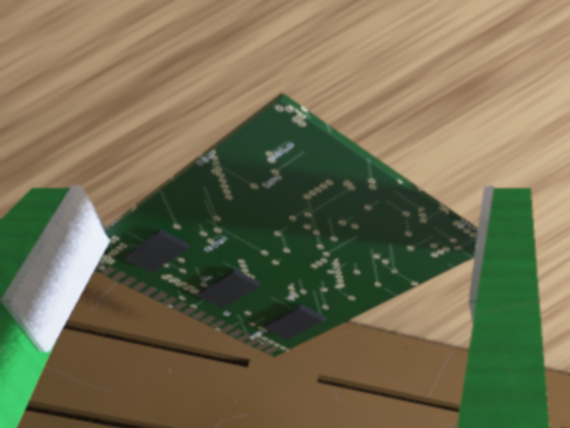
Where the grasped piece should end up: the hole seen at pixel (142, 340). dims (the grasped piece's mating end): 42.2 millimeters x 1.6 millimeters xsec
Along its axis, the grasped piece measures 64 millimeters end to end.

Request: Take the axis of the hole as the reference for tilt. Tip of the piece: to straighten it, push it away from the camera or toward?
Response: Toward
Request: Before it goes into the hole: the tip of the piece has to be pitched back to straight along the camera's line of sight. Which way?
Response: Toward the lens
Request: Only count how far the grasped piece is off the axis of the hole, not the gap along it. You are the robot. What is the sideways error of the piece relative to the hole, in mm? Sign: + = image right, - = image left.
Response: +6.1 mm
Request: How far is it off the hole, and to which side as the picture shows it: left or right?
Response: 6.1 mm to the right
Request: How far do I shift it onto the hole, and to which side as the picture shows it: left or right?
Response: 6.1 mm to the left
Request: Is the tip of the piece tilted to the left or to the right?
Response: The tip is tilted to the left.
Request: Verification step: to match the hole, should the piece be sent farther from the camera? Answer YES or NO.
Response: YES
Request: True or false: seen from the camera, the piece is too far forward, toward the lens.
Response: True
